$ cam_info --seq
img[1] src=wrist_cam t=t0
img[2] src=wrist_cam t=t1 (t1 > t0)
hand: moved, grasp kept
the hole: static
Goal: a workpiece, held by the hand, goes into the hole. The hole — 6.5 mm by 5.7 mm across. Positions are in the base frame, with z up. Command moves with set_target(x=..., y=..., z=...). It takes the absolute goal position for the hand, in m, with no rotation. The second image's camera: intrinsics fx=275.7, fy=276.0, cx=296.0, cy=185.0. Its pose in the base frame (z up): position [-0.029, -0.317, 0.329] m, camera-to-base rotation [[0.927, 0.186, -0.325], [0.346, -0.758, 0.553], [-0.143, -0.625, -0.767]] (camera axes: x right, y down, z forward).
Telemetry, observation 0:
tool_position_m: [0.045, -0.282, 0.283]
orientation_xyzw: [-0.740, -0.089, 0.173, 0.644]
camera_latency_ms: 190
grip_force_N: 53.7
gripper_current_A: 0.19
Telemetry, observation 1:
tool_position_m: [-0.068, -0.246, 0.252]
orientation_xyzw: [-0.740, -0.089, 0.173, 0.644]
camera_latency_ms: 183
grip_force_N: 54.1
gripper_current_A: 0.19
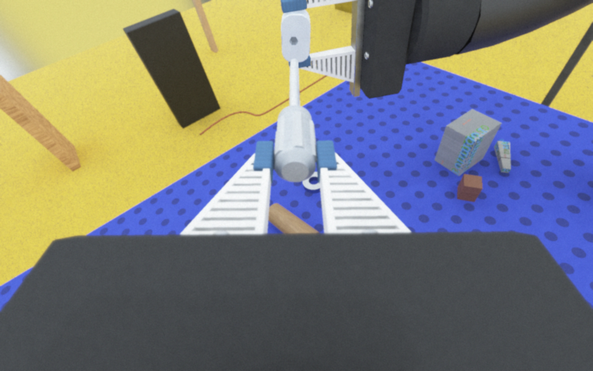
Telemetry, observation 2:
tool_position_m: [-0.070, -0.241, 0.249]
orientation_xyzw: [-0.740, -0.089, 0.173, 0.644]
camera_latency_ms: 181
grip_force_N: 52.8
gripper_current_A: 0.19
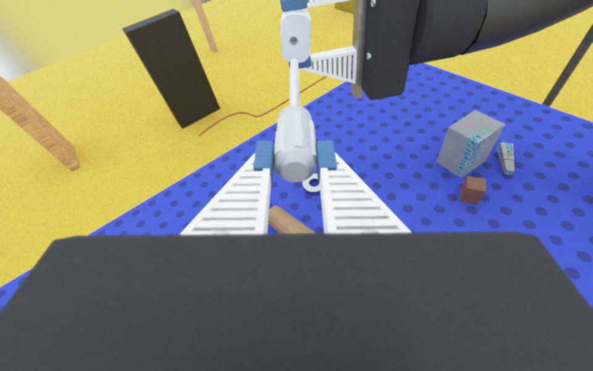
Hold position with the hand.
set_target(x=-0.070, y=-0.241, z=0.249)
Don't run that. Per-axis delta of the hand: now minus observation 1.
[-0.002, 0.005, -0.003]
